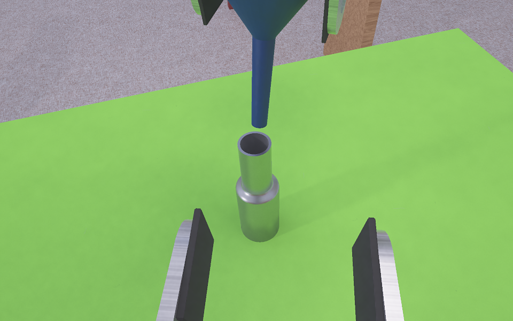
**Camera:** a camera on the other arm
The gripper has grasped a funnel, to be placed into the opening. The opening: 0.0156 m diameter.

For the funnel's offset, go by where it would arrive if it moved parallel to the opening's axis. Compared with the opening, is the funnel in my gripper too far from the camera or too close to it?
It's too far from the camera.
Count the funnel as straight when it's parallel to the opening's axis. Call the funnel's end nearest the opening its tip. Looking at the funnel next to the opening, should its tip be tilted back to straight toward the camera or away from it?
Its tip should be tilted back away from the camera.
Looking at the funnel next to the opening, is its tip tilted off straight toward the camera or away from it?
Its tip is tilted off toward the camera.
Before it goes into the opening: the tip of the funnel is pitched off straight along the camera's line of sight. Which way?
Toward the lens
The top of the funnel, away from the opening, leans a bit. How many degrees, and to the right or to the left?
5° to the right
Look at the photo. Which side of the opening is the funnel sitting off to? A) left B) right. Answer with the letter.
B
